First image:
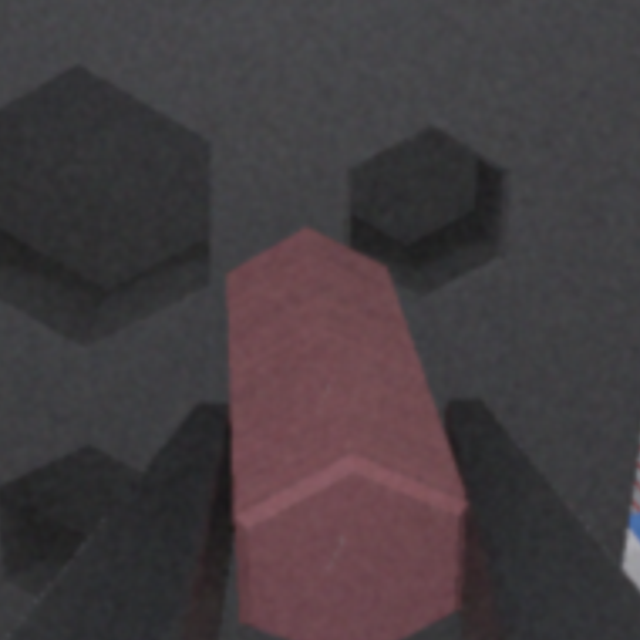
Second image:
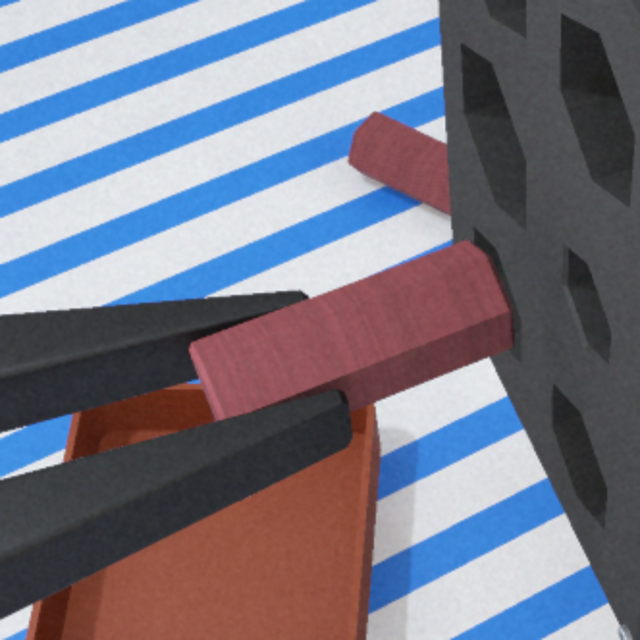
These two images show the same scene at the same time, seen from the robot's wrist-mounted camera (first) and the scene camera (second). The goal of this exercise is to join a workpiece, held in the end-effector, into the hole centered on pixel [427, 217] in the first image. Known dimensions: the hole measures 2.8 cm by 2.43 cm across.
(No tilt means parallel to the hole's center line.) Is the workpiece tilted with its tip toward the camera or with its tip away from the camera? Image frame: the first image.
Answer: It's tilted 2° with its tip toward the camera.
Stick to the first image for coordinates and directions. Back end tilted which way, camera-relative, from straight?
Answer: Away from the camera.
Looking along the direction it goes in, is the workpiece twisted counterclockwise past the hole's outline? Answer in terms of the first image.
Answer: Yes.
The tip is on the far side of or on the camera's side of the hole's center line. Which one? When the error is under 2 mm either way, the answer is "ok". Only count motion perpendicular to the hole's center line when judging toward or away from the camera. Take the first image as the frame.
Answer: far side
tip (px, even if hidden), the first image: (307, 309)
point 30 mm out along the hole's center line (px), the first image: (451, 283)
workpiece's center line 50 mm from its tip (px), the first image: (337, 482)
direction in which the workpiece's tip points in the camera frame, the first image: [-0.05, -0.20, 0.98]
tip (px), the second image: (494, 291)
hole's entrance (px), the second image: (585, 307)
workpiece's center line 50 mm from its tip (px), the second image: (287, 371)
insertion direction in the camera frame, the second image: [0.91, -0.31, 0.27]
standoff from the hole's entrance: 14 mm
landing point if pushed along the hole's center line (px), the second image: (551, 273)
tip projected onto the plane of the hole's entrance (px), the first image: (305, 276)
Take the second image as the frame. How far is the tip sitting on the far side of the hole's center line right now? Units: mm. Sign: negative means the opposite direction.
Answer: 19
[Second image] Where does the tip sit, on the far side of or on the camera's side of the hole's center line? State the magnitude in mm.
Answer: far side, 19 mm
